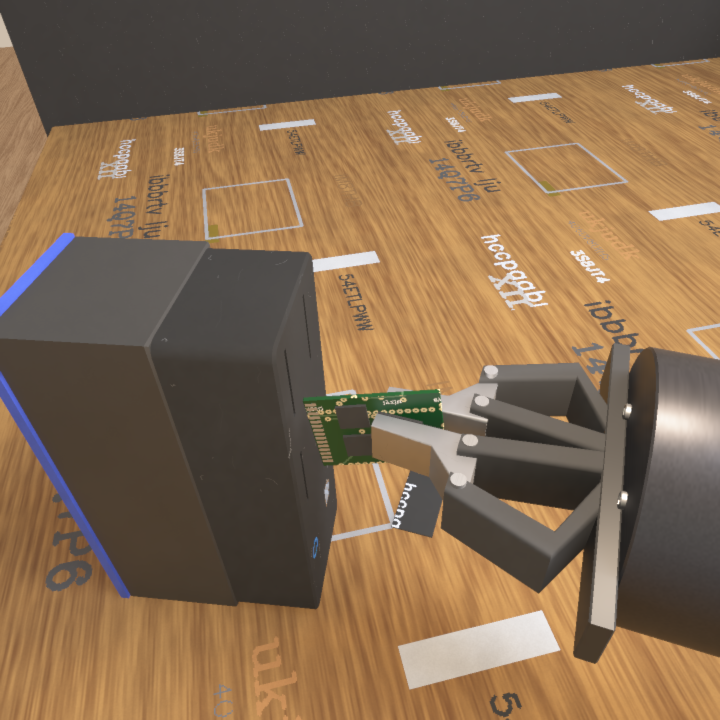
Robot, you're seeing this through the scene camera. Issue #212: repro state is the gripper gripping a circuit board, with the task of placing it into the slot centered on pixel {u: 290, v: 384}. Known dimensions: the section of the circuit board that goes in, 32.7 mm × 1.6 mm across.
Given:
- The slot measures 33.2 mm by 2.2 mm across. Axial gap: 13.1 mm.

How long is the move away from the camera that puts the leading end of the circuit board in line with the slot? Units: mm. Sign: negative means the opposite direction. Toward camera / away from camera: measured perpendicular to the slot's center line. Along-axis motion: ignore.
15.9
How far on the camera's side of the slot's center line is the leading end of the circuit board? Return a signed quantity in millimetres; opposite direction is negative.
15.9
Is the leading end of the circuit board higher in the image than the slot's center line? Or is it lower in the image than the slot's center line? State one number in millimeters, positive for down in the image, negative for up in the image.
16.6
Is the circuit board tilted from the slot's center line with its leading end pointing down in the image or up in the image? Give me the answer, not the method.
Down
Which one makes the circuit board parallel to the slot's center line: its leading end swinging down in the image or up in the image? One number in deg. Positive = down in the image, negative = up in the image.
-6.9
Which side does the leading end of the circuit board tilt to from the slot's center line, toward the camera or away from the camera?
Away
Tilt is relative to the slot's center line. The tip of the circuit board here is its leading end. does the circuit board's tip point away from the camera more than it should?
yes
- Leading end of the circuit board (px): (313, 433)
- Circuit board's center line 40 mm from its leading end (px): (432, 427)
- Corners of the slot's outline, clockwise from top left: (285, 347), (295, 413), (294, 417), (284, 351)
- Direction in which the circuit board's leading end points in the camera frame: [-0.99, 0.07, 0.16]
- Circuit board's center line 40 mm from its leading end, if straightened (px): (433, 441)
